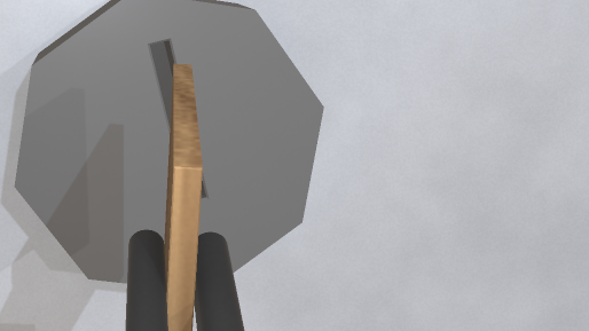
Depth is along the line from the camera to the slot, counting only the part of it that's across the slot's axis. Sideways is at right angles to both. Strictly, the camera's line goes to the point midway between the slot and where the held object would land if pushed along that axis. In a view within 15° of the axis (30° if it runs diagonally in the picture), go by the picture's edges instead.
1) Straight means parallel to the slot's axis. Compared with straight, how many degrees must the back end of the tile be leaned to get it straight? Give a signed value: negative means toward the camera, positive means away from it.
-2°

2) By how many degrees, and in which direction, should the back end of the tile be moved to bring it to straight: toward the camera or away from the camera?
2°, toward the camera

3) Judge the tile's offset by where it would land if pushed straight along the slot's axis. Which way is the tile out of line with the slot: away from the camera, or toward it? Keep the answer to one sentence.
It is out of line toward the camera.

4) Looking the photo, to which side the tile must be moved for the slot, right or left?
Right

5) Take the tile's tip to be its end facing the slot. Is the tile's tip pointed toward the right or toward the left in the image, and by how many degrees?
Toward the right, 8°

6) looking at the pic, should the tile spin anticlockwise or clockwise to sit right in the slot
anticlockwise
